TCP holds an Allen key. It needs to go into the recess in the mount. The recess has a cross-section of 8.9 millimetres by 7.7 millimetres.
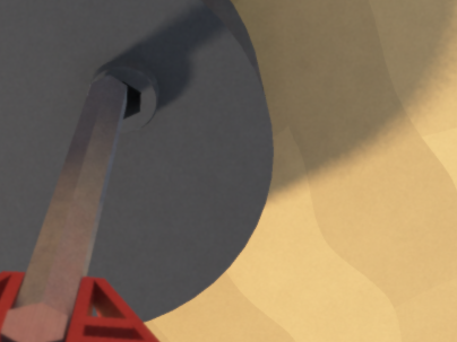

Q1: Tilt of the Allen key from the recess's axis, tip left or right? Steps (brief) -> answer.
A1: Tip at (109, 93)
50 mm back along its center line: (73, 218)
If it were straight, that would be at (84, 218)
The difference has a component of 10.8 px left
At about 6.49 px/mm, that's 10.8 / 6.49 = 1.7 mm
Its back end leans asin(1.7 / 50) = 2° that way, so its tip points right
Answer: right
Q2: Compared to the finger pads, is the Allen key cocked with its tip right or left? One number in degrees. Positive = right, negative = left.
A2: 2
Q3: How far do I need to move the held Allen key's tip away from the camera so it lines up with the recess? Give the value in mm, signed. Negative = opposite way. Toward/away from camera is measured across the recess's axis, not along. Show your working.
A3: Tip at (109, 93), recess at (122, 101)
Gap along the axis ≈ 1.4 mm
Pushed straight in, it lands at (109, 90)
Its miss has a component of 8.4 px closer to the camera
Scale that way ≈ 4.41 px/mm
Offset = 8.4 / 4.41 = 1.9 mm
Answer: 1.9
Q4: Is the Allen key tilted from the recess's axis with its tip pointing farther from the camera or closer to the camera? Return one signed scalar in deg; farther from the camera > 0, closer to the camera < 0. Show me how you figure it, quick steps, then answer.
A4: Tip at (109, 93)
50 mm back along its center line: (73, 218)
If it were straight, that would be at (84, 218)
The difference has a component of 1.6 px farther from the camera
At about 5.48 px/mm, that's 1.6 / 5.48 = 0.3 mm
Its back end leans asin(0.3 / 50) = 0° that way
Answer: 0
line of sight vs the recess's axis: 24 degrees
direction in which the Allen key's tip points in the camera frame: [0.10, -0.50, 0.86]
